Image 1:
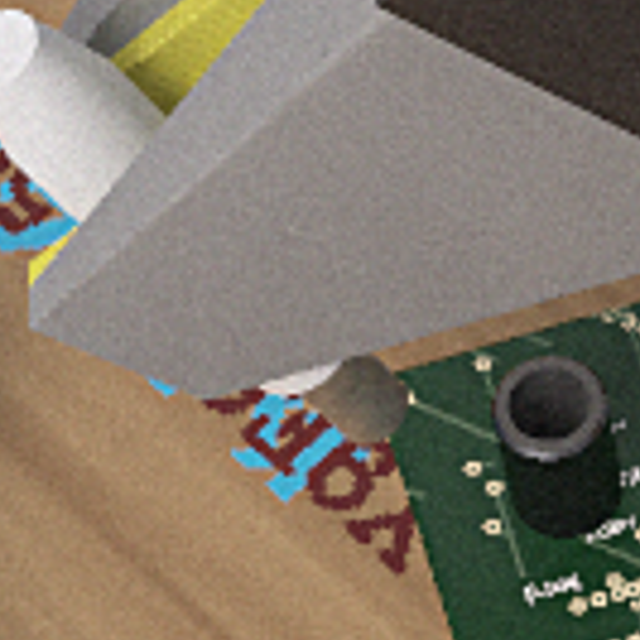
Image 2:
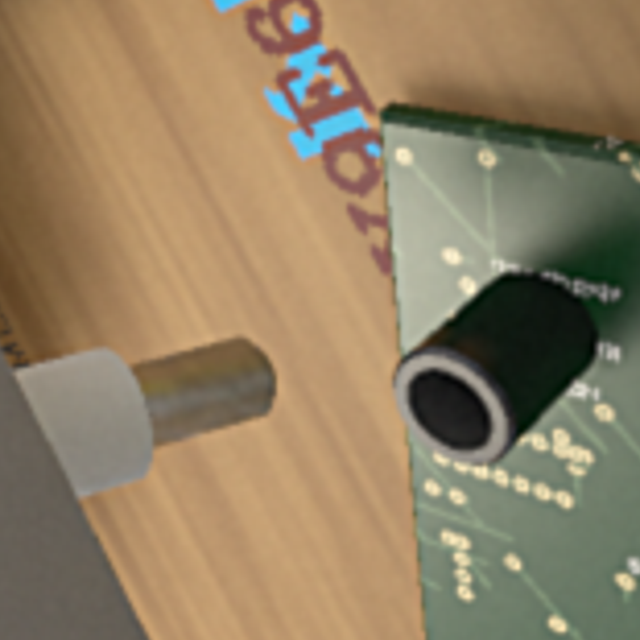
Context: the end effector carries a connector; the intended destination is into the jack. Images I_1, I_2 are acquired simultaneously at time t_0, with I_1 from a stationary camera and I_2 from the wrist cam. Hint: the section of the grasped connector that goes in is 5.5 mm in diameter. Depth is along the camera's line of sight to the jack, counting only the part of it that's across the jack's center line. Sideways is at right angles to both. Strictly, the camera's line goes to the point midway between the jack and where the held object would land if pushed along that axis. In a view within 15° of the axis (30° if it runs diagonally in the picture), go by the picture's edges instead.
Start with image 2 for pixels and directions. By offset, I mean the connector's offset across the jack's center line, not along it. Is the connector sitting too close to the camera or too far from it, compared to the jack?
Too far
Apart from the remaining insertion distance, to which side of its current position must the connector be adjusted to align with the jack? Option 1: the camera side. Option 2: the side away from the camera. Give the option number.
1
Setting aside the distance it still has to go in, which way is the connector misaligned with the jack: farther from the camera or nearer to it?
Farther
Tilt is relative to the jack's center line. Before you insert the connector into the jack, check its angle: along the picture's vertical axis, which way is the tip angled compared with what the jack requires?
Down
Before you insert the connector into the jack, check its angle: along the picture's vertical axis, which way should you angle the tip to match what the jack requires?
Up
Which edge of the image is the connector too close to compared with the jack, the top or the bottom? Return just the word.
top
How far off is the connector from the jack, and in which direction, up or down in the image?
9.3 mm up
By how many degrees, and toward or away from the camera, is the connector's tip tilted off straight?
9 degrees, toward the camera.
